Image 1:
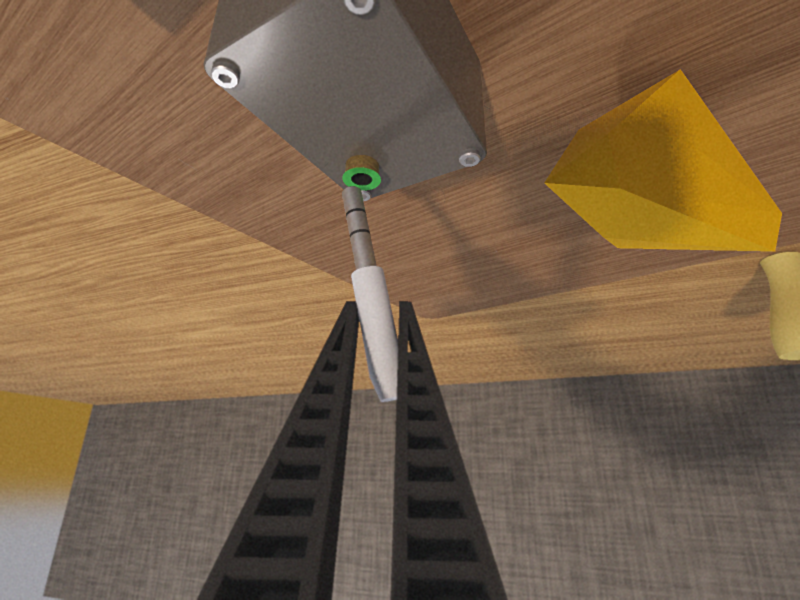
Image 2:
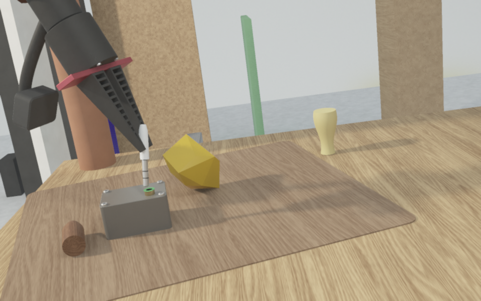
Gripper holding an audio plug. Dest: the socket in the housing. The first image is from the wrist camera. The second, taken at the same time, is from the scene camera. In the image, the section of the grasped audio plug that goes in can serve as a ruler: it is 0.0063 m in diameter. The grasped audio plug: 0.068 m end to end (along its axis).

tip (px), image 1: (351, 189)
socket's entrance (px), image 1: (361, 179)
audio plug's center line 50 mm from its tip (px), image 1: (379, 336)
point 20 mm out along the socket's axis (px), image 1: (358, 232)
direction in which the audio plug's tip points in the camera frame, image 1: [-0.20, -0.91, 0.36]
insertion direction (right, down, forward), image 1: [0.01, -0.92, 0.38]
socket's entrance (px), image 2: (149, 189)
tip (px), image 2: (146, 186)
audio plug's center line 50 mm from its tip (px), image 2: (143, 140)
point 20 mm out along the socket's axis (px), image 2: (146, 172)
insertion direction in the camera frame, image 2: [0.13, 0.95, 0.28]
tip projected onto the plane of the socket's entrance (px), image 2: (146, 190)
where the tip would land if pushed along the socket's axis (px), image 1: (351, 177)

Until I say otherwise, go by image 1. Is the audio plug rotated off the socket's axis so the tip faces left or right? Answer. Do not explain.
left

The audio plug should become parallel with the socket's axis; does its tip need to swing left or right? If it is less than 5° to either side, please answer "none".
right

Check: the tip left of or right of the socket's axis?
left

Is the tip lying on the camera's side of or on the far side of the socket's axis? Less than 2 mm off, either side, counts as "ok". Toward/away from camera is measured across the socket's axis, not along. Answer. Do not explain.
ok

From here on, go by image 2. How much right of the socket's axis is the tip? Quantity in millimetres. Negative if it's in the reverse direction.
-2.5

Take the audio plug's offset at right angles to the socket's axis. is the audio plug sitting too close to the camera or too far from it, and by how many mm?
too close to the camera, 2.1 mm
